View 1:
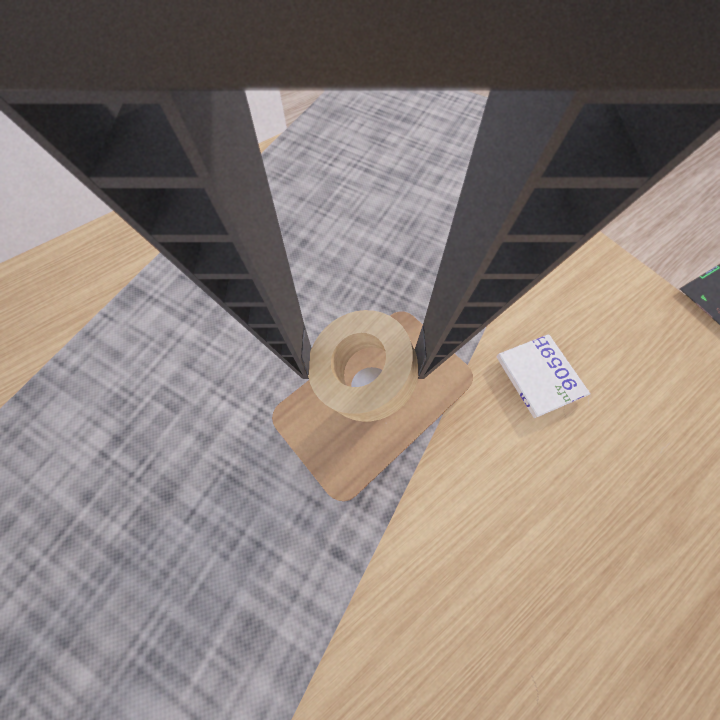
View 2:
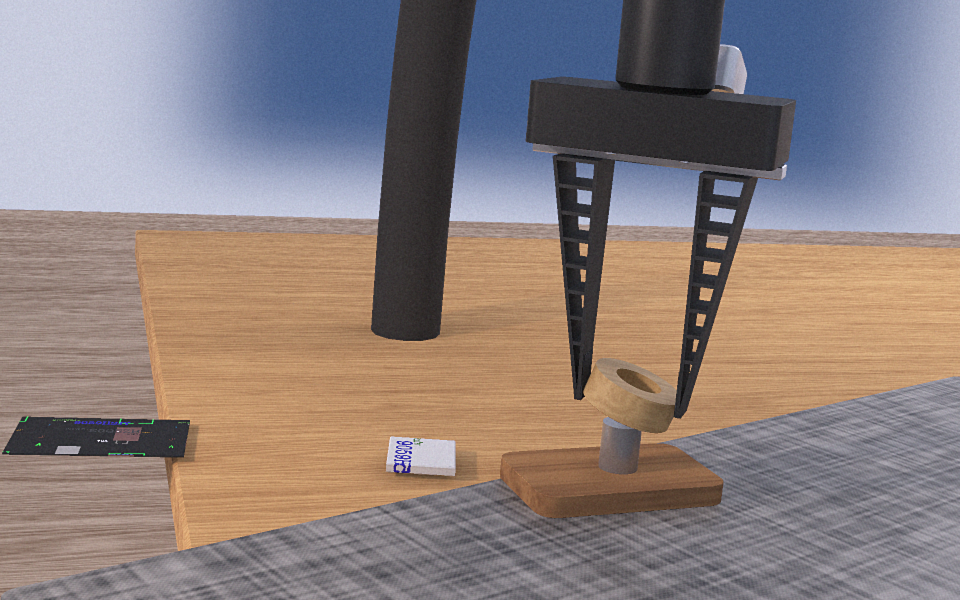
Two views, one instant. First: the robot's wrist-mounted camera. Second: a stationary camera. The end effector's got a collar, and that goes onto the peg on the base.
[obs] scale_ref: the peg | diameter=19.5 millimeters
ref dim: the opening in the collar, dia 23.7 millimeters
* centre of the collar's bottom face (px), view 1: (368, 371)
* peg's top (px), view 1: (372, 386)
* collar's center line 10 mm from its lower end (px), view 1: (362, 364)
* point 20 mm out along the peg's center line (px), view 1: (373, 370)
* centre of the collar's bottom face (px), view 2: (625, 409)
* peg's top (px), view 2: (622, 422)
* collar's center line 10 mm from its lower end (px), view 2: (633, 391)
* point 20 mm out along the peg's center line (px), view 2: (626, 383)
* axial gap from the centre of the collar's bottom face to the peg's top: 8 mm
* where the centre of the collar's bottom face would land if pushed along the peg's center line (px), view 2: (623, 425)
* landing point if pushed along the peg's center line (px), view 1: (368, 378)

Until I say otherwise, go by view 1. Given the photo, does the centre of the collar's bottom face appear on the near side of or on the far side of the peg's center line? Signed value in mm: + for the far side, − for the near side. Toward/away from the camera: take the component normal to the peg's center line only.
+4

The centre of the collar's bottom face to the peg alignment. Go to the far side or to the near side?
near side

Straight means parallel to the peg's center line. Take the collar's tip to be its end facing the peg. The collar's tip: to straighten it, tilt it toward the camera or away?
Toward, by 4°.

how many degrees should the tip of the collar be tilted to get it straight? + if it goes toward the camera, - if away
+4°

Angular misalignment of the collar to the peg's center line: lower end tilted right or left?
right

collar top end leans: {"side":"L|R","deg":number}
{"side":"L","deg":18}
